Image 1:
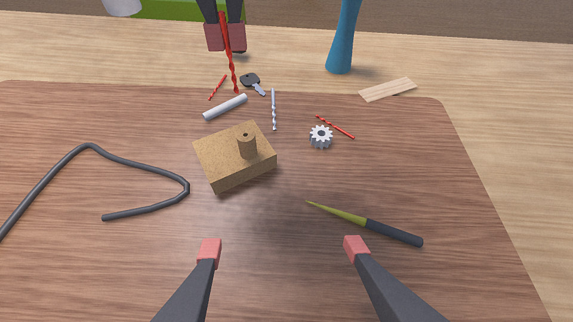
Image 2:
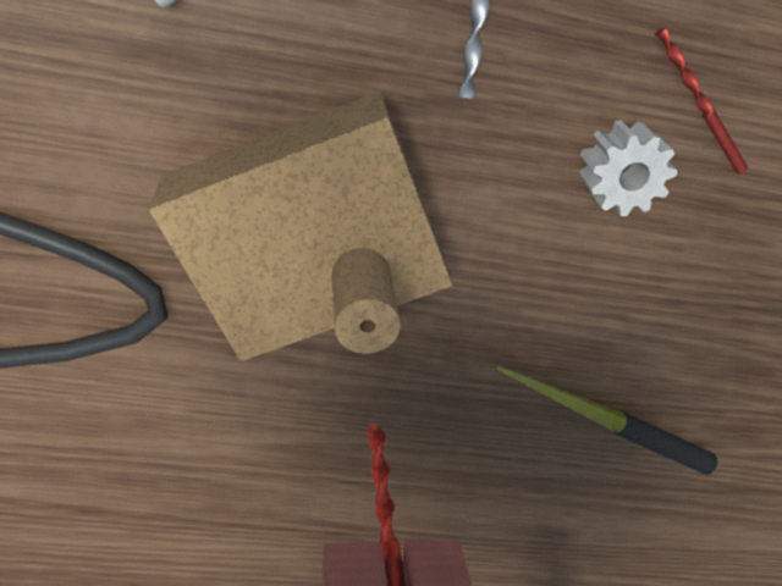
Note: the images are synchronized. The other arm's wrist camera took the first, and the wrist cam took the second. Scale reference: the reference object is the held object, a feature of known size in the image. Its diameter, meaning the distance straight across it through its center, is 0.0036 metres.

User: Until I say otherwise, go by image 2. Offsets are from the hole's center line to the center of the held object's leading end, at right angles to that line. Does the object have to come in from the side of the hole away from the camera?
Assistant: No
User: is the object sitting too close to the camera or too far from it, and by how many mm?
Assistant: too close to the camera, 3.6 mm
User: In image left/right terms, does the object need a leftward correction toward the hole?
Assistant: No
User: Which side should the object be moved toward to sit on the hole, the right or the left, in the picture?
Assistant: right
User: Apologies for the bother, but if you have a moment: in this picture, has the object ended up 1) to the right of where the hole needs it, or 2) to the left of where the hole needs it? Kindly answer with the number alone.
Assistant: 2
